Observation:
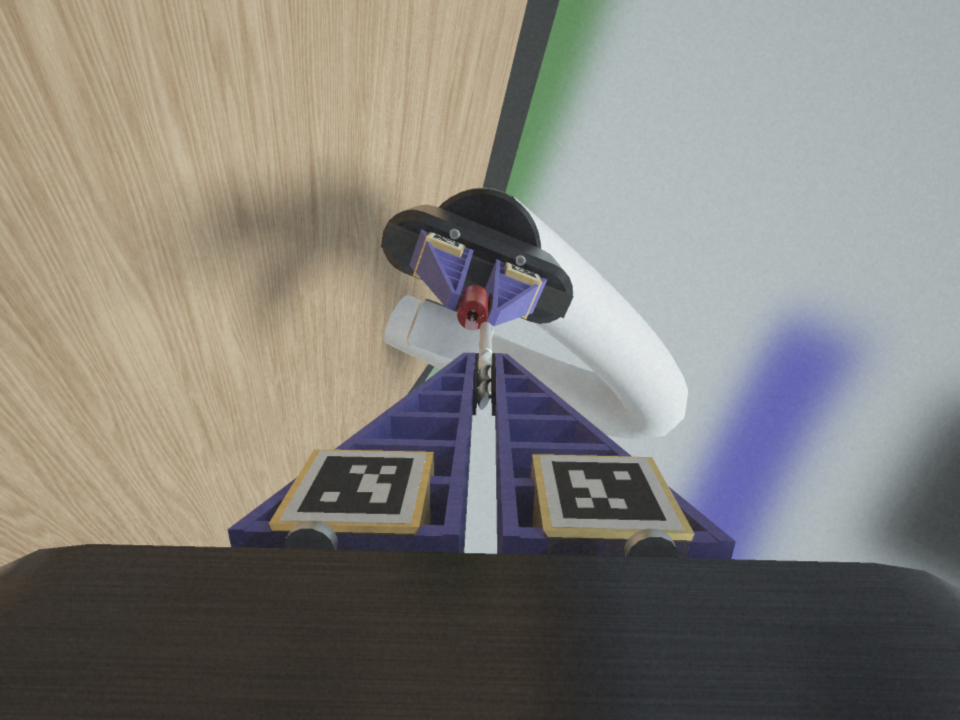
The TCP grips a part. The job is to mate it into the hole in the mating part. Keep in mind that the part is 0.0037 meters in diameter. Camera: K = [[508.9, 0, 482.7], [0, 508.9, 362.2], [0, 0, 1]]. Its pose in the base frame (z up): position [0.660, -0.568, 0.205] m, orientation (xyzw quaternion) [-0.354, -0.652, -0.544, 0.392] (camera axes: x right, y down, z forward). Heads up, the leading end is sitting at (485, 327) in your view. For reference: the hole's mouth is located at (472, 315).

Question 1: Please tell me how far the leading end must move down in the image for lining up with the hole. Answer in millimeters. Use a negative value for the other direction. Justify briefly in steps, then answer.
Leading end at (485, 327), hole at (472, 315)
Gap along the axis ≈ 4.3 mm
Pushed straight in, it lands at (485, 323)
Its miss has a component of 7.5 px down in the image
Scale that way ≈ 2.98 px/mm
Offset = 7.5 / 2.98 = 2.5 mm
Answer: -2.5
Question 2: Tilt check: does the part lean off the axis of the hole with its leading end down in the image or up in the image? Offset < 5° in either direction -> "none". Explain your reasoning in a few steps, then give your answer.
Leading end at (485, 327)
50 mm back along its center line: (484, 394)
If it were straight, that would be at (483, 387)
The difference has a component of 6.7 px down in the image
At about 4.08 px/mm, that's 6.7 / 4.08 = 1.6 mm
Its rear end leans asin(1.6 / 50) = 2° that way, so its leading end points up in the image
Answer: none
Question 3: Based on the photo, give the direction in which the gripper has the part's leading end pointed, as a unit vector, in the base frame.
[-0.45, 0.86, -0.24]
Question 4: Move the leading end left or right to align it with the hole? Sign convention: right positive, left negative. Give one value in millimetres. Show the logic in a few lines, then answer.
Leading end at (485, 327), hole at (472, 315)
Gap along the axis ≈ 4.3 mm
Pushed straight in, it lands at (485, 323)
Its miss has a component of 13.5 px right
Scale that way ≈ 3.07 px/mm
Offset = 13.5 / 3.07 = 4.4 mm
Answer: -4.4
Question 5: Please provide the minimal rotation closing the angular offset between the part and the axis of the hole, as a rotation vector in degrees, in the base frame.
[1, 0, -2]
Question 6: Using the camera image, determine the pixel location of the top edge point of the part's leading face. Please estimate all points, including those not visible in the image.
(485, 321)
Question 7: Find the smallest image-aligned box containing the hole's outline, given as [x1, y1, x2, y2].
[466, 310, 478, 321]
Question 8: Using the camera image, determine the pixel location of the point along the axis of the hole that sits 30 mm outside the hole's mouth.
(468, 343)
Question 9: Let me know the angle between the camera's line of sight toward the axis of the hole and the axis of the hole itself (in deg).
15
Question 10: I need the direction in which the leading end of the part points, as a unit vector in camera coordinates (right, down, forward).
[0.01, -0.37, 0.93]
